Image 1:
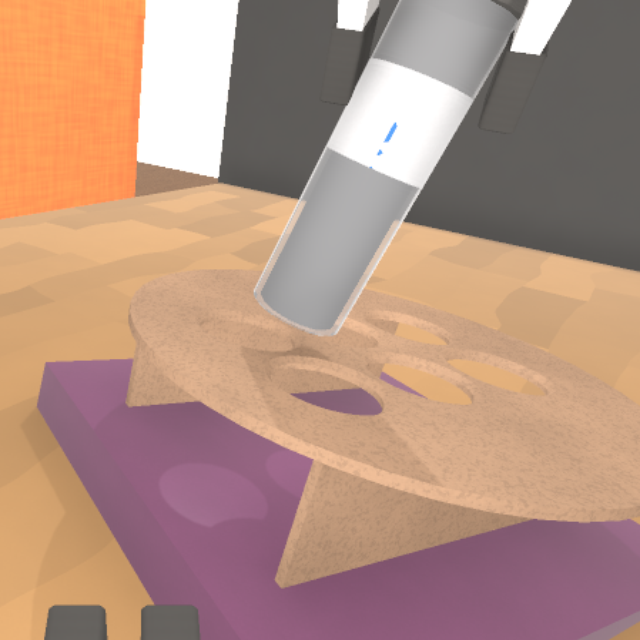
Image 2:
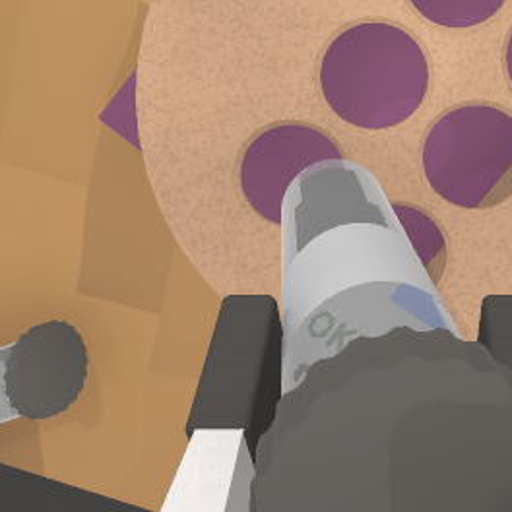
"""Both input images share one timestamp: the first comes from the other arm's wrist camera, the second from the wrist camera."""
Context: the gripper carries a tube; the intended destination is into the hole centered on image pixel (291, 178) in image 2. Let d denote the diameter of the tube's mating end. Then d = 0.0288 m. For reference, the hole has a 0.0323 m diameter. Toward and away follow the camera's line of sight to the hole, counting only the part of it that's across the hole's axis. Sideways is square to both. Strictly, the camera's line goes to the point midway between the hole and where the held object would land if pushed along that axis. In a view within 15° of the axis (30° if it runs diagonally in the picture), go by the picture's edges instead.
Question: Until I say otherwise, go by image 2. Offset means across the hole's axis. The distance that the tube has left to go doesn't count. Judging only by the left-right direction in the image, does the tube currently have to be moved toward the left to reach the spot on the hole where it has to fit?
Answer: Yes
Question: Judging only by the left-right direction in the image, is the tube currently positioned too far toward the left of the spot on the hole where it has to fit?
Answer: No
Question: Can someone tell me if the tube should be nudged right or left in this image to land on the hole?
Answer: It should be nudged left.
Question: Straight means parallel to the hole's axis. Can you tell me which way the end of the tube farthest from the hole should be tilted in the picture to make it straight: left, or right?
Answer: Left
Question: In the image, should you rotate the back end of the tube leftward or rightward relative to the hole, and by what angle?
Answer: Leftward, 11°
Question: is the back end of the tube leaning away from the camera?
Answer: no
